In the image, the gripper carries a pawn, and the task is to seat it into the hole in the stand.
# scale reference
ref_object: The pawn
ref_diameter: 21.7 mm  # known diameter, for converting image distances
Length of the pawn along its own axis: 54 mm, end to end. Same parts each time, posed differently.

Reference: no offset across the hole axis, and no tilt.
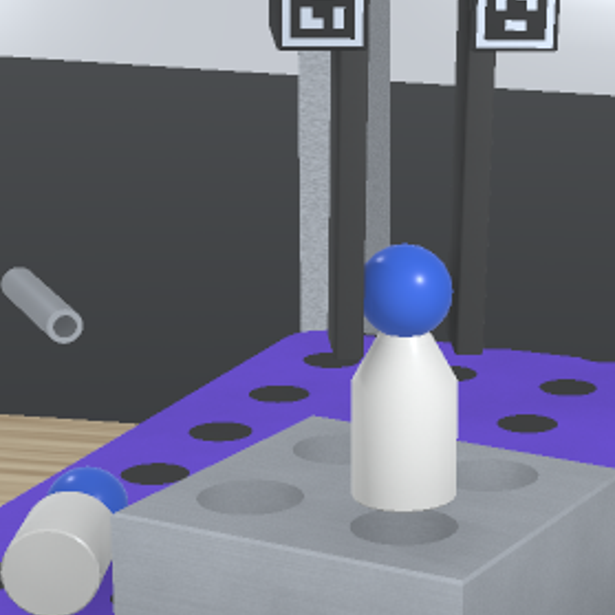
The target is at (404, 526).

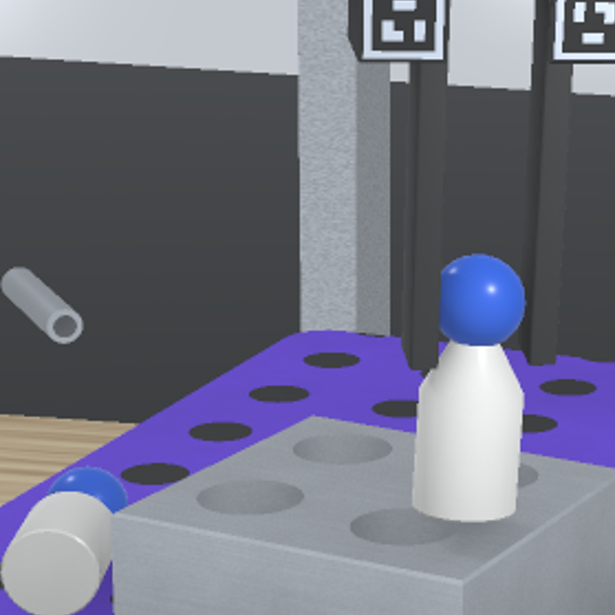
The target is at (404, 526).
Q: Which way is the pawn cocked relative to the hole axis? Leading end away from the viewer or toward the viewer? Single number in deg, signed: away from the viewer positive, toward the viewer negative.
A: -3
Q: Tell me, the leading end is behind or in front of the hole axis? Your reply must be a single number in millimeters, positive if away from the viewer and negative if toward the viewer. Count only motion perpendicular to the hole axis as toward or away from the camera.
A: -3.3
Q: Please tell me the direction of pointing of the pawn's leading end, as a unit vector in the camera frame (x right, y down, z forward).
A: [-0.10, 0.97, 0.23]
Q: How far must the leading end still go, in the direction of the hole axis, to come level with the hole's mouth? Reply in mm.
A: 5.3 mm

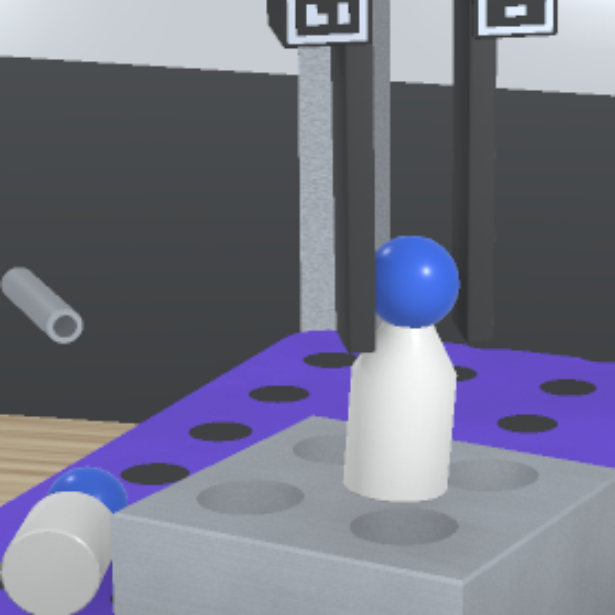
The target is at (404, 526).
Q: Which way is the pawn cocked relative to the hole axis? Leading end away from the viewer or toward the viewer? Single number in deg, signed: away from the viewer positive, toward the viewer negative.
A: -1
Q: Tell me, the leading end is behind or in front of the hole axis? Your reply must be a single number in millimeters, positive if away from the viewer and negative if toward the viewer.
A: 1.3
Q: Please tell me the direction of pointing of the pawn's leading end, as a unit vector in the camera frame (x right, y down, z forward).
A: [-0.13, 0.96, 0.27]
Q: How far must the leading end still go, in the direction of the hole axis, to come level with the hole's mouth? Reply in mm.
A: 8.5 mm

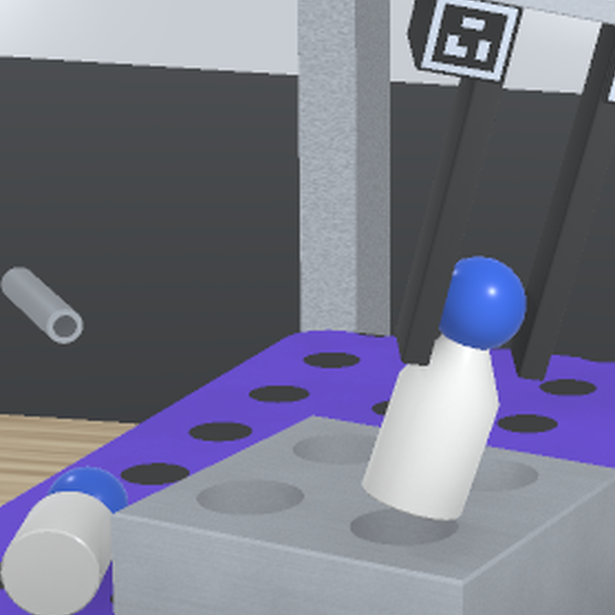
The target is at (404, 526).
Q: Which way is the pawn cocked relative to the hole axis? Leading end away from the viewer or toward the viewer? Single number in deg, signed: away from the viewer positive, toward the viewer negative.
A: -3
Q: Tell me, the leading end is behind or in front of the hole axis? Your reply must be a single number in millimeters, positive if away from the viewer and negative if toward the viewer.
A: -2.4
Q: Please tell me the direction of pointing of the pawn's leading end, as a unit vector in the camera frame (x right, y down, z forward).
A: [-0.35, 0.92, 0.17]
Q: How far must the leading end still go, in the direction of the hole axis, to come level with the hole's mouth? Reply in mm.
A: 6.6 mm

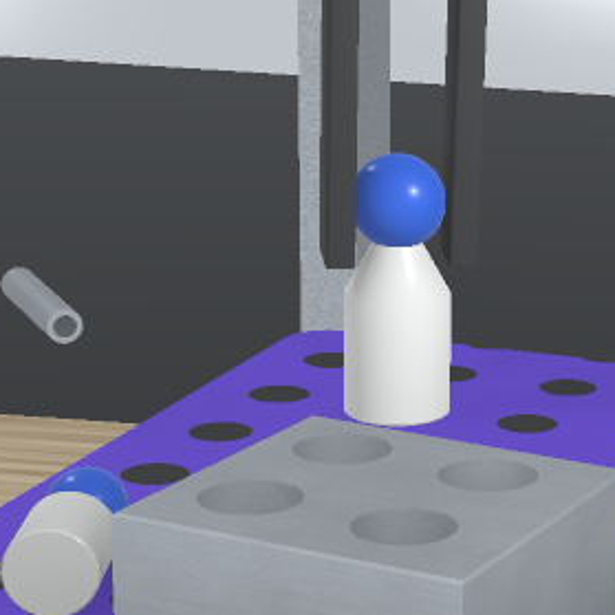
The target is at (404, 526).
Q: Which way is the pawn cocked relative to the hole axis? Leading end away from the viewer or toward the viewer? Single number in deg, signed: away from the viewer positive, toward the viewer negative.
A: 0
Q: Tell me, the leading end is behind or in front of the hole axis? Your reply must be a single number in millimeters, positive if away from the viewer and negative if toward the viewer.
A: -0.9
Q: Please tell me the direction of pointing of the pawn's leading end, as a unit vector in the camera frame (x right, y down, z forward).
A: [-0.06, 0.96, 0.29]
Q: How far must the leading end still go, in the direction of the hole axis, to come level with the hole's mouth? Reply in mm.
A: 26.0 mm

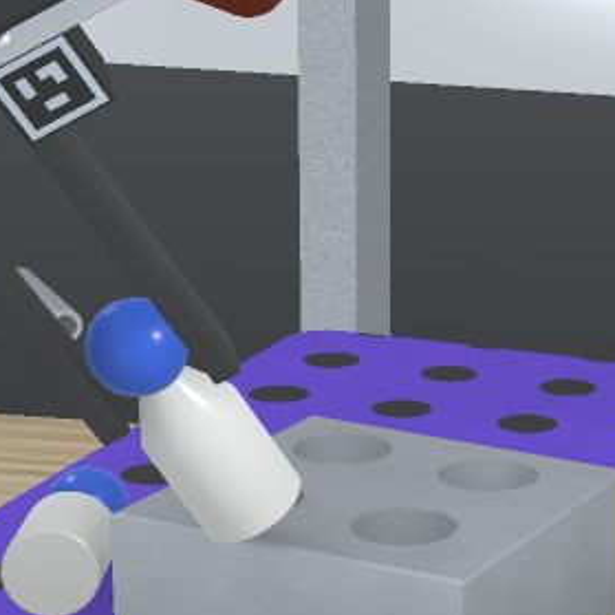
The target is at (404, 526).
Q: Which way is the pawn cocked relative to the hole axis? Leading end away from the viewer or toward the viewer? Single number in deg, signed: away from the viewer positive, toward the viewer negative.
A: 16
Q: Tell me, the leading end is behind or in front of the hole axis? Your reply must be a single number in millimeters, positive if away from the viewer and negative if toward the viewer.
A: -4.7
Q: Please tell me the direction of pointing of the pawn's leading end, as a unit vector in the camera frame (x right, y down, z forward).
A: [0.38, 0.73, 0.57]
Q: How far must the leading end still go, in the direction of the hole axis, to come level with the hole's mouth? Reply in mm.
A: 6.5 mm

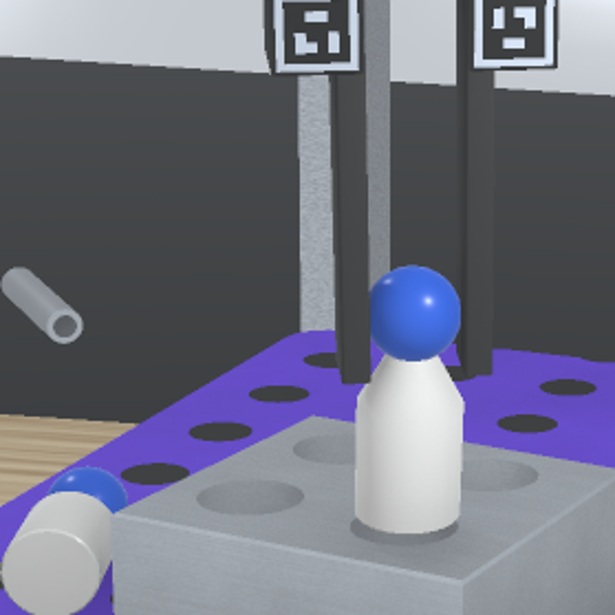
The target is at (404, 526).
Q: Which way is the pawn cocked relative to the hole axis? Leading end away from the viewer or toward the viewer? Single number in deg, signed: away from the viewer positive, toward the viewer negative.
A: 5
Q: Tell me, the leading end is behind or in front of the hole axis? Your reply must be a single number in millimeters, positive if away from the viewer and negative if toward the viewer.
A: -4.8
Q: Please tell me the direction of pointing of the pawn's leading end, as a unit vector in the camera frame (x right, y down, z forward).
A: [-0.09, 0.92, 0.37]
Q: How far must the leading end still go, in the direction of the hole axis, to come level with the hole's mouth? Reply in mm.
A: 4.7 mm

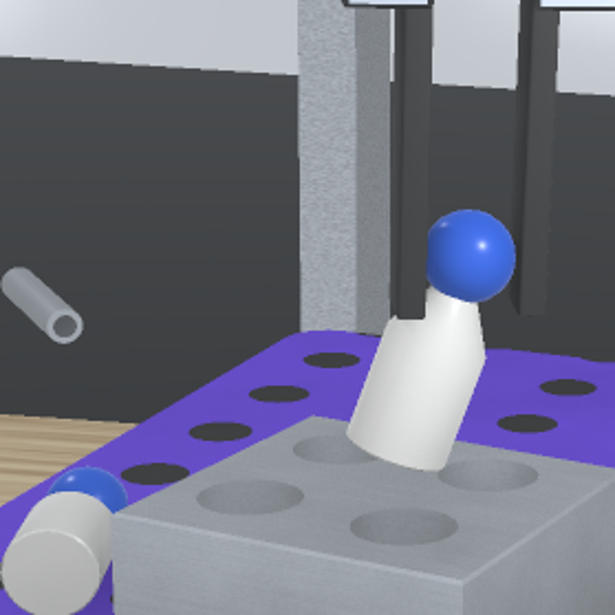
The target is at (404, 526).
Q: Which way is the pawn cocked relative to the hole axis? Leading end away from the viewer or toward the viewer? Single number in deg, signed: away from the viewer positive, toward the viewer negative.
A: -2
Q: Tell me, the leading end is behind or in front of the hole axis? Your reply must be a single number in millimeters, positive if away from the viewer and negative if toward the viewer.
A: 2.9
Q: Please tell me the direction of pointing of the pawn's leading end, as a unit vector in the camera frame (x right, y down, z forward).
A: [-0.38, 0.91, 0.18]
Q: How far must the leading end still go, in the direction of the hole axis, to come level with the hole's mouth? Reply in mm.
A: 15.9 mm
